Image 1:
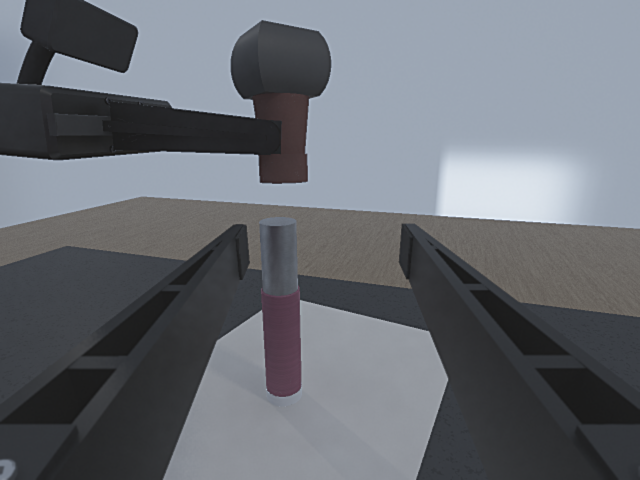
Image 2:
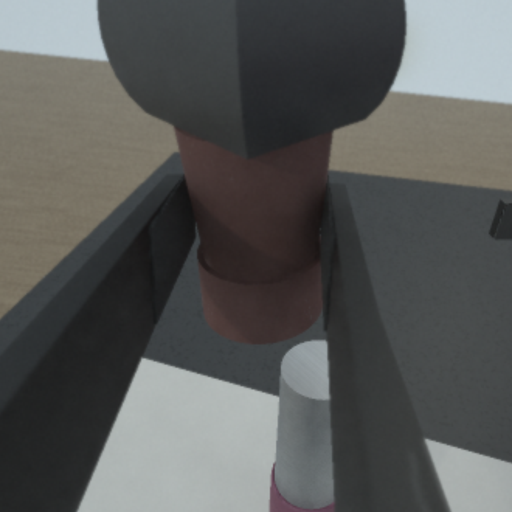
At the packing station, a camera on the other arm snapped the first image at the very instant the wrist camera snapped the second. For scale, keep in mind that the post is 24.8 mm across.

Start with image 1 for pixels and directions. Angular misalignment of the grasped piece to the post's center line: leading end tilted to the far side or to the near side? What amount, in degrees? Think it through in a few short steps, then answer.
If it were straight, the grasped piece would be seen about 82° from end-on
It's seen about 86° from end-on
Its upper end leans 86 - 82 = 4° to the far side, so its leading end points to the near side
So: Near side, 4 degrees
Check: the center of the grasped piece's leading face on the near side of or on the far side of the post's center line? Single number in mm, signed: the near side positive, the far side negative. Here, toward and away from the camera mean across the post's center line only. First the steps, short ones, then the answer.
Image 1: leading end at (283, 182), post at (277, 221)
Image 2: leading end at (263, 303), post at (321, 368)
Let g be the gap along the axis, d the offset away from image 1's camera, and s the offset to the right in image 1
s ≈ 5.1 mm
In image 1 it looks 27.3 mm out along the axis: 0.97 g + 0.24 d = 27.3
In image 2 it looks -18.2 mm across the axis (right is positive): -0.92 d - 0.39 s = -18.2
Solving: g = 23.8 mm, d = 17.6 mm
So: -17.6
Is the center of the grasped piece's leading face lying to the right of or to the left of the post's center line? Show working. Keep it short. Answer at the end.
Leading end at (283, 182), post at (277, 221)
Gap along the axis ≈ 23.8 mm
Pushed straight on, it lands at (285, 215)
Its miss has a component of 7.3 px right
Scale that way ≈ 1.45 px/mm
Offset = 7.3 / 1.45 = 5.0 mm
So: Right
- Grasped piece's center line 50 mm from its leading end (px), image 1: (281, 106)
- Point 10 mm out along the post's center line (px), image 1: (277, 206)
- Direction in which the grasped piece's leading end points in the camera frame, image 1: [0.01, 0.98, 0.22]
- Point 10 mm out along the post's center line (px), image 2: (324, 342)
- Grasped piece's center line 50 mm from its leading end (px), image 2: (256, 138)
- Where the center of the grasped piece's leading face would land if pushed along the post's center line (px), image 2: (261, 366)
